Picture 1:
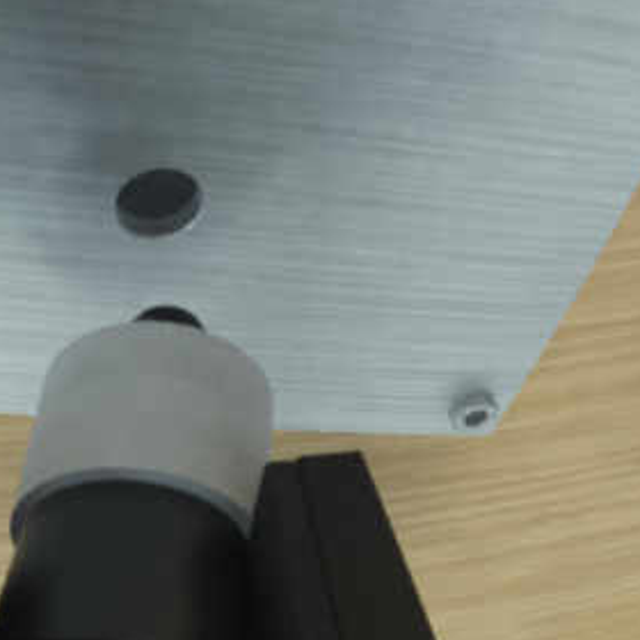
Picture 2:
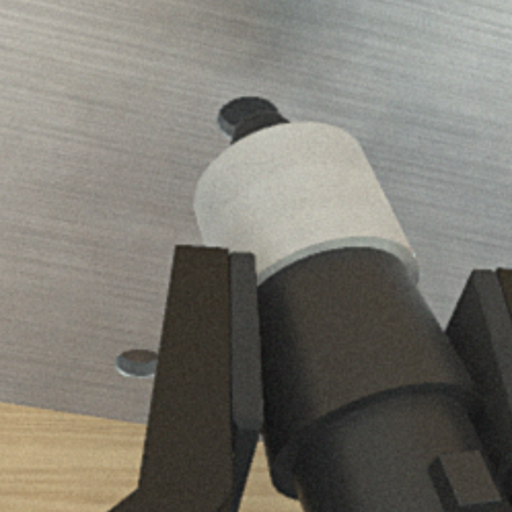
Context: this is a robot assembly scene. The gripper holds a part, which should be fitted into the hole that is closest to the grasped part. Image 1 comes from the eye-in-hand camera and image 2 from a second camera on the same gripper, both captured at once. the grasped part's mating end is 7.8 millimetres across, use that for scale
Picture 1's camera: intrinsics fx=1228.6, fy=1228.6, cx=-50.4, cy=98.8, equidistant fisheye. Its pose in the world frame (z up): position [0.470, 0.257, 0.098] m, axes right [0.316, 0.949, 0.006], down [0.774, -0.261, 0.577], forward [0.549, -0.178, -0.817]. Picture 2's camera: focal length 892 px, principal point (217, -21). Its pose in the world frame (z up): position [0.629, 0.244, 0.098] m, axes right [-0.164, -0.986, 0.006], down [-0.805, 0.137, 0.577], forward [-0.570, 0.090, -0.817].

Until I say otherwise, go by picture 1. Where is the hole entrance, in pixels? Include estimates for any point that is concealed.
(159, 204)

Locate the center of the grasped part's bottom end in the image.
(168, 330)

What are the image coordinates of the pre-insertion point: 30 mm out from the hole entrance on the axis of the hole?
(211, 460)

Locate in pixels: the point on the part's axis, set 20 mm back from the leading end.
(142, 505)

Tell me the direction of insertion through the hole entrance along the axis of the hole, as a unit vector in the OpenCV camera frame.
[-0.01, -0.58, 0.82]

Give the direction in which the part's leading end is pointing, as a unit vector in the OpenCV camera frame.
[0.23, -0.57, 0.79]

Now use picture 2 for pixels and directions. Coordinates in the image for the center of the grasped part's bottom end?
(259, 129)

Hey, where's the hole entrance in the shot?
(249, 120)

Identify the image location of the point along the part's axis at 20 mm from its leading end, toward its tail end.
(312, 268)

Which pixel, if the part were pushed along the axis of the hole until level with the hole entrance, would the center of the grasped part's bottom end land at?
(256, 79)

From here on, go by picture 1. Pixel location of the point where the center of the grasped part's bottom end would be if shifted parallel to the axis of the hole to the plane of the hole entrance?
(155, 262)

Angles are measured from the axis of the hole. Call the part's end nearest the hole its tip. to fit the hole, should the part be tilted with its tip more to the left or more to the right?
left

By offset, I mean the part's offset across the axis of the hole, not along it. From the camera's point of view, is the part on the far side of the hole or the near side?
The far side

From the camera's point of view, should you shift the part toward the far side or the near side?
The near side

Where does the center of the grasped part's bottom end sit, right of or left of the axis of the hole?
Left

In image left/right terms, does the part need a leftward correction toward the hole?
No

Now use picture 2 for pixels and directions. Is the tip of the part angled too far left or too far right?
Too far left

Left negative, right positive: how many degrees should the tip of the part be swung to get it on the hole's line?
13°
